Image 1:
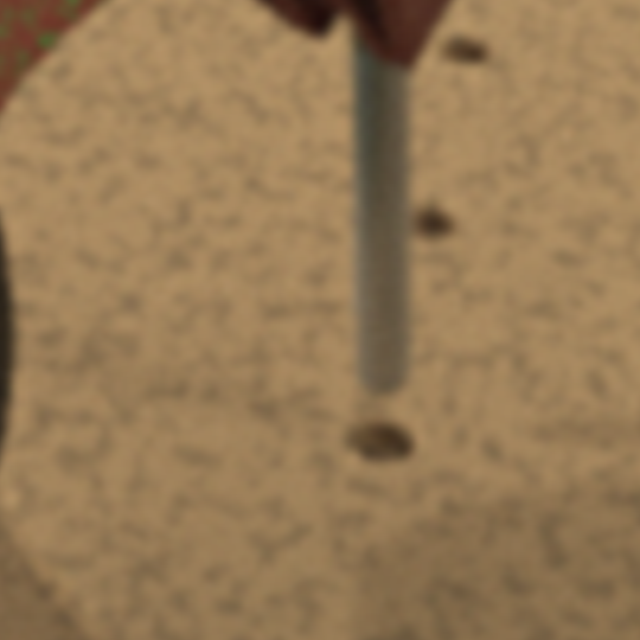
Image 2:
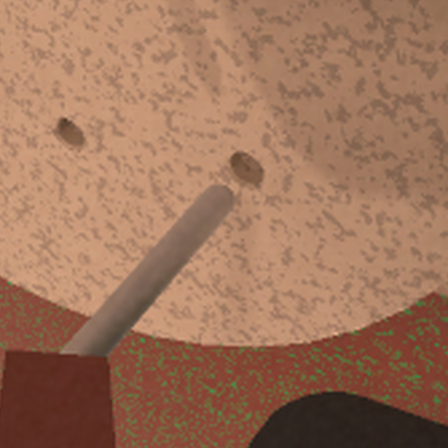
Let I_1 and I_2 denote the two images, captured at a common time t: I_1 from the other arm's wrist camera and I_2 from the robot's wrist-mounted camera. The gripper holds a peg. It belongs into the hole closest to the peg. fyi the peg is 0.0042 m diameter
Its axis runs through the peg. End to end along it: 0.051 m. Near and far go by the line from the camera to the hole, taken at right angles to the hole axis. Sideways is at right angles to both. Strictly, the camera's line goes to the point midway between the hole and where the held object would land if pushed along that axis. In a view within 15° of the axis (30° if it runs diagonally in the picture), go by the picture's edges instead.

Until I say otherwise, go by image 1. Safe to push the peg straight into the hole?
Yes. It's lined up and straight, so push it straight in.
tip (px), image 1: (383,390)
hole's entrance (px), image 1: (383,436)
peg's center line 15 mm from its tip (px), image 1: (382,222)
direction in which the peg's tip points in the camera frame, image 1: [-0.05, 0.86, 0.51]
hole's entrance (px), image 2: (244,170)
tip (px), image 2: (226,190)
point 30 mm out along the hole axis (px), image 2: (104,330)
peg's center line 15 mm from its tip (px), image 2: (158,268)
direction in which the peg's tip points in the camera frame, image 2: [0.57, -0.69, 0.45]
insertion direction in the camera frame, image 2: [0.57, -0.69, 0.45]
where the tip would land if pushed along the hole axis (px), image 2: (244,170)
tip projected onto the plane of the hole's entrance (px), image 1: (383,436)
